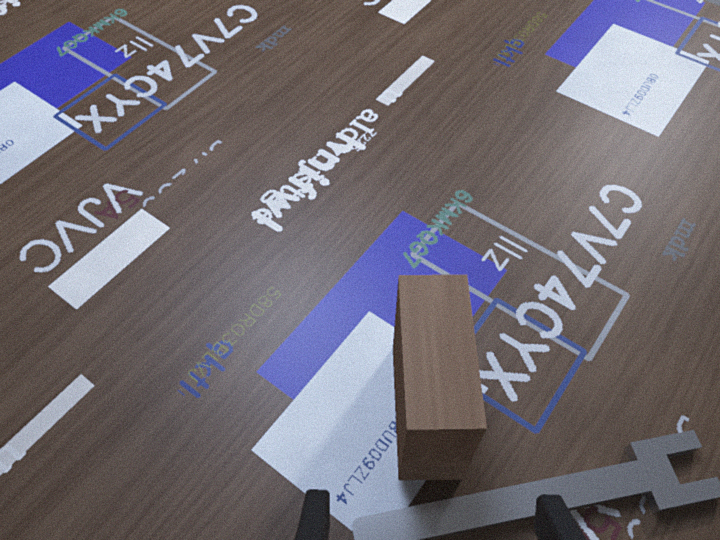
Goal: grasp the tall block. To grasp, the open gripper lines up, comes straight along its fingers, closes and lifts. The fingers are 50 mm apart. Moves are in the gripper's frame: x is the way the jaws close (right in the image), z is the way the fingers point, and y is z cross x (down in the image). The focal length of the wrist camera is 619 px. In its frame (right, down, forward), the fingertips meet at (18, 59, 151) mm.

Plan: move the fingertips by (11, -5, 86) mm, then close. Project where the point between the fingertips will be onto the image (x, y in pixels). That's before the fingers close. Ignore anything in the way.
(440, 366)

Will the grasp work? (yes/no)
yes

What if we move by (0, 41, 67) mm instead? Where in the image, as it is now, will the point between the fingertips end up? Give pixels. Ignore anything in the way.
(411, 504)

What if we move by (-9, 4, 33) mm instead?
(391, 457)

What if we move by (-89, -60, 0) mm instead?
(48, 264)

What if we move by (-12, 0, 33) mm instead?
(379, 444)

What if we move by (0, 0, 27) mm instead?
(423, 456)

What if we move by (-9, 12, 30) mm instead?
(392, 486)
